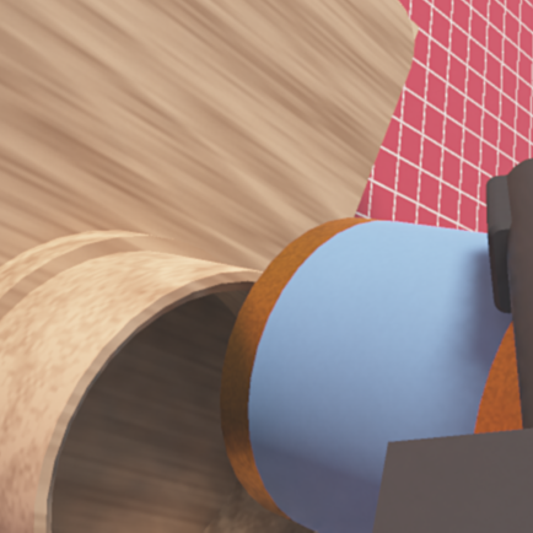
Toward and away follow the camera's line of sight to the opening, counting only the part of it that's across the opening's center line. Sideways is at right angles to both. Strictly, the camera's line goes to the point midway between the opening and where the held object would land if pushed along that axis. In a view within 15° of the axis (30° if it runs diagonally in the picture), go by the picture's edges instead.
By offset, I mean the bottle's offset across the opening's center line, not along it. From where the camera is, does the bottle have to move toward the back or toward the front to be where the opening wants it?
front
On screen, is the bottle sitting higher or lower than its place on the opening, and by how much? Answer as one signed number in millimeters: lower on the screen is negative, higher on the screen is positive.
+15.3 mm
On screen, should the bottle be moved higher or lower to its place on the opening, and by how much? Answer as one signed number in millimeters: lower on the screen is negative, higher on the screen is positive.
-15.3 mm
